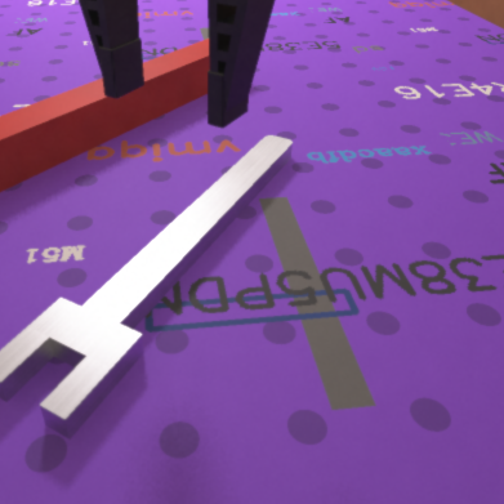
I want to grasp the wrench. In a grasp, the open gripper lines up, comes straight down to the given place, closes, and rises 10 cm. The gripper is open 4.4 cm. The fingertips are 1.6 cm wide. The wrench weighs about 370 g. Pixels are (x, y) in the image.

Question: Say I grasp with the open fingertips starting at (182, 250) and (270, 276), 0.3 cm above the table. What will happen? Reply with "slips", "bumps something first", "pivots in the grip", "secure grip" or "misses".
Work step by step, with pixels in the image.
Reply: Way in: a finger hits the wrench at (170, 247).
Answer: bumps something first
